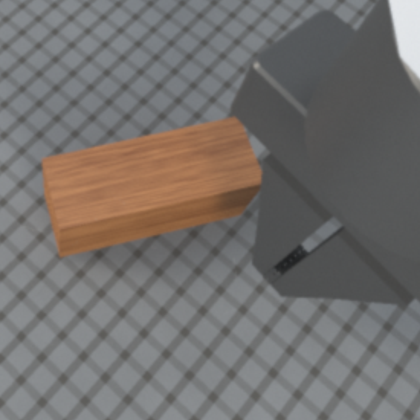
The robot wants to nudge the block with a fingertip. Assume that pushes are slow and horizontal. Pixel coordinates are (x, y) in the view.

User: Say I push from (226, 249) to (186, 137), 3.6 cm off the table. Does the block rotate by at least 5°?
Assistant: Yes
